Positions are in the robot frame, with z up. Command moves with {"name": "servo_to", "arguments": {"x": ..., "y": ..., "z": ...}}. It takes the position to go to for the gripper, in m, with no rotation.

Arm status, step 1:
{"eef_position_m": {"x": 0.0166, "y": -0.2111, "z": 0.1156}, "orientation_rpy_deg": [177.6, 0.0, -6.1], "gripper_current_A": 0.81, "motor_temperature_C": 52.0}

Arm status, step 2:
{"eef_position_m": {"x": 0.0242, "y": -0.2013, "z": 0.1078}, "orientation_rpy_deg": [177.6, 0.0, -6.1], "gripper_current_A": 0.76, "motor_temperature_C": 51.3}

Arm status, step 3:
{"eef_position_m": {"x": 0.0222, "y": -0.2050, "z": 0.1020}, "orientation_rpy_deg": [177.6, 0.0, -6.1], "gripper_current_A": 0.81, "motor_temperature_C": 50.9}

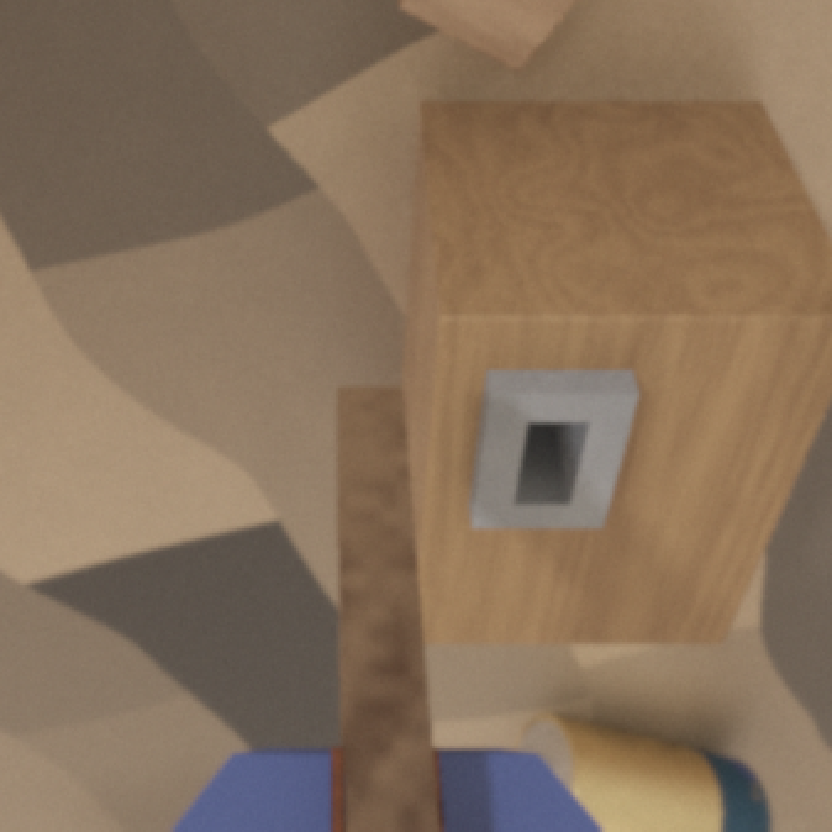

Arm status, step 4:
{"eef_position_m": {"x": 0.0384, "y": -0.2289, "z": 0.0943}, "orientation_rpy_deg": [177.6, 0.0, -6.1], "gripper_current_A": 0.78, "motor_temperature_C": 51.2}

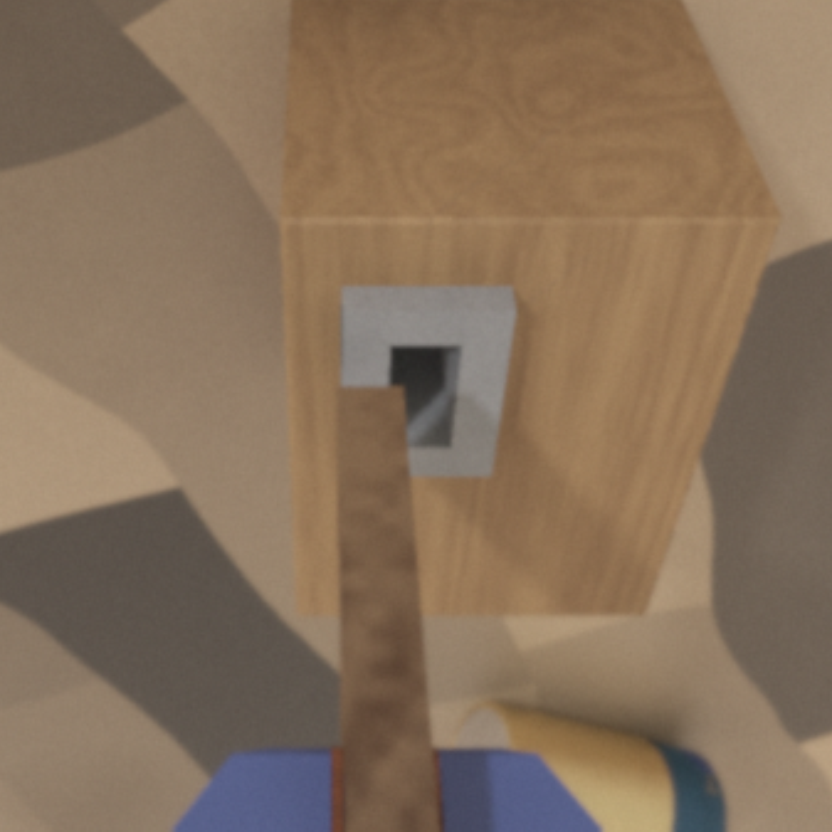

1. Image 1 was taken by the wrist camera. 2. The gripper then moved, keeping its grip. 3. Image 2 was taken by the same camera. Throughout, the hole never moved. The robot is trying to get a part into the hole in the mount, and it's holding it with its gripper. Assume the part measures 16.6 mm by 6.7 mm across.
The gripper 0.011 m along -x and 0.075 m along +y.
{"name": "servo_to", "arguments": {"x": 0.0274, "y": -0.1539, "z": 0.0943}}
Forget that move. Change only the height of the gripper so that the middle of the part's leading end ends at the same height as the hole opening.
{"name": "servo_to", "arguments": {"x": 0.0384, "y": -0.2289, "z": 0.0841}}
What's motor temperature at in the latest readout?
51.2 C
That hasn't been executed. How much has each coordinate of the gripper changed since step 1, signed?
{"x": 0.0218, "y": -0.0178, "z": -0.0213}
